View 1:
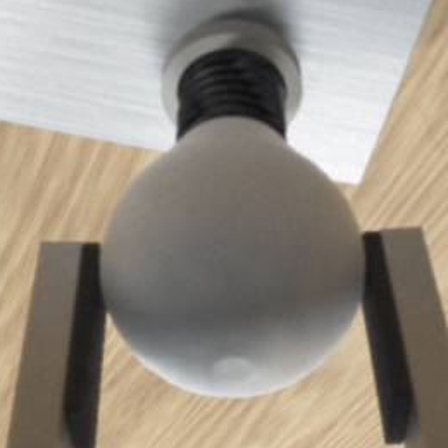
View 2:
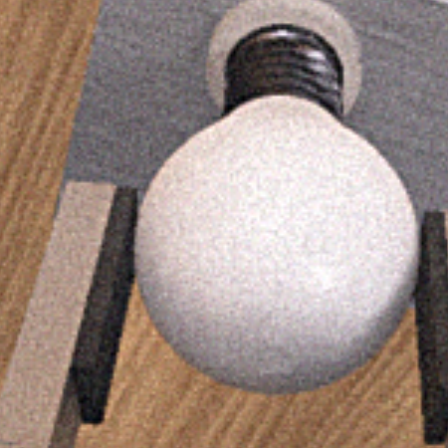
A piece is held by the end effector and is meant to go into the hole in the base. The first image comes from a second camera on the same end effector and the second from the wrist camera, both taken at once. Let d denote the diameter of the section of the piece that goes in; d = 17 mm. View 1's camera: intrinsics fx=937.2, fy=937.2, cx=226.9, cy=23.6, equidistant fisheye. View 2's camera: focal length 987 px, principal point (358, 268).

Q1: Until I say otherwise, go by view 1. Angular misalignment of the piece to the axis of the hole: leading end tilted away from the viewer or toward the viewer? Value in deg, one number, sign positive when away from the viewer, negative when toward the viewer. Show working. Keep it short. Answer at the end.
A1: Leading end at (231, 94)
50 mm back along its center line: (233, 343)
If it were straight, that would be at (234, 342)
The difference has a component of 0.8 px away from the viewer
At about 5.29 px/mm, that's 0.8 / 5.29 = 0.2 mm
Its back end leans asin(0.2 / 50) = 0° that way
Answer: 0
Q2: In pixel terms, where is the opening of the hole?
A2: (231, 94)
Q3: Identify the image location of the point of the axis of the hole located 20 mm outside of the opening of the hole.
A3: (232, 176)
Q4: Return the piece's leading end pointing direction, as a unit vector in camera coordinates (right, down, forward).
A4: [0.00, -0.52, 0.85]
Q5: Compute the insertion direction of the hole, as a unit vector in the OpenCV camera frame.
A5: [0.00, -0.52, 0.85]
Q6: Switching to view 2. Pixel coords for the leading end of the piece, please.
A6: (284, 77)
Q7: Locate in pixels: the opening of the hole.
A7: (284, 76)
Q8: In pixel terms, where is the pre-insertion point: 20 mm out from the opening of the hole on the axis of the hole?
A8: (280, 162)
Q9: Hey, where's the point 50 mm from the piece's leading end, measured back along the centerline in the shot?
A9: (275, 332)
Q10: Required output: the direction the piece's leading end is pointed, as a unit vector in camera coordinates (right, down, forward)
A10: [-0.03, -0.70, 0.71]
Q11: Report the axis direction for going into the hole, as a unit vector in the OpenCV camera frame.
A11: [-0.03, -0.70, 0.71]
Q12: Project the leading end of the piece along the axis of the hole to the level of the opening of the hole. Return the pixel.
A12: (284, 76)
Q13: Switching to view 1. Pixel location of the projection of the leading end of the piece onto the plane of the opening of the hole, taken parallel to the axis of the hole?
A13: (231, 94)
